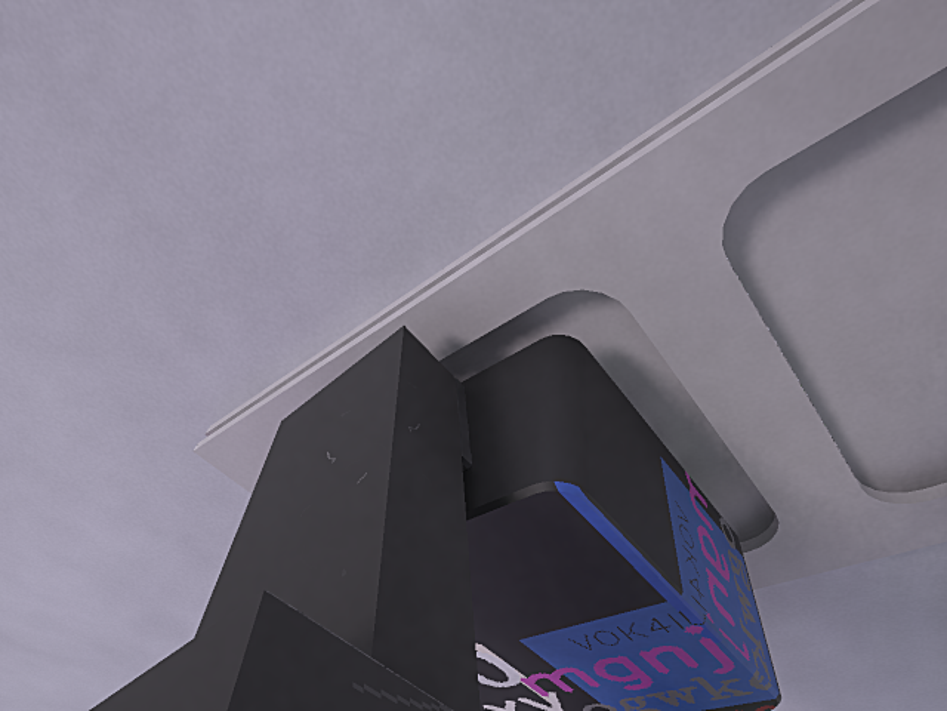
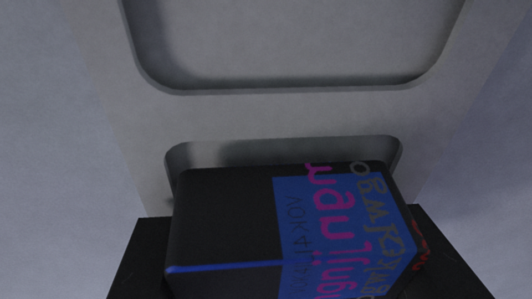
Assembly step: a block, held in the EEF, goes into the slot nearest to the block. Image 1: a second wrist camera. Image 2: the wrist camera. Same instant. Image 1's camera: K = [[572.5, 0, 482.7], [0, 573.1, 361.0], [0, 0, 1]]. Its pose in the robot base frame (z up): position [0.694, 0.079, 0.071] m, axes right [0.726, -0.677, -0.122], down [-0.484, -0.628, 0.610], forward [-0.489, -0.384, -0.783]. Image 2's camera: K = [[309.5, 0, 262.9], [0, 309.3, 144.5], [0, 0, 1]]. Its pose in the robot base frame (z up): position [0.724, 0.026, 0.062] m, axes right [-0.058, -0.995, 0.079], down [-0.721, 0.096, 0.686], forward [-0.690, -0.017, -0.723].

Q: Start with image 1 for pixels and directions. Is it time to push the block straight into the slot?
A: Yes. It's lined up and straight, so guide it straight in.
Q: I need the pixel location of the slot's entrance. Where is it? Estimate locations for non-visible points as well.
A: [536, 494]
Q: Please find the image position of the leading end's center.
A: [520, 506]
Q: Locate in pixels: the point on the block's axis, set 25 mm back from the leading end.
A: [508, 654]
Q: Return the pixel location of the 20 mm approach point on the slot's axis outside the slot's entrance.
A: [529, 603]
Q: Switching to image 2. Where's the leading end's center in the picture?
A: [279, 222]
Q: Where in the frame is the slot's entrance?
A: [280, 211]
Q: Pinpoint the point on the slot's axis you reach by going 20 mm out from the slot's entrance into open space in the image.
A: [289, 274]
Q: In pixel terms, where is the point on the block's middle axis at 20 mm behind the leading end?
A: [288, 286]
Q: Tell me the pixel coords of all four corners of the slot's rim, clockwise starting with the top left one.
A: [157, 142], [411, 133], [355, 253], [192, 264]
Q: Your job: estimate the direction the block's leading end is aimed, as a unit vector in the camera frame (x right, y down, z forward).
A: [-0.09, -0.69, 0.72]
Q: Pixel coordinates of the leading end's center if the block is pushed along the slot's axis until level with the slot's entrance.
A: [278, 217]
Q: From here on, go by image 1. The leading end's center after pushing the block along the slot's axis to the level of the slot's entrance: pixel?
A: [521, 497]
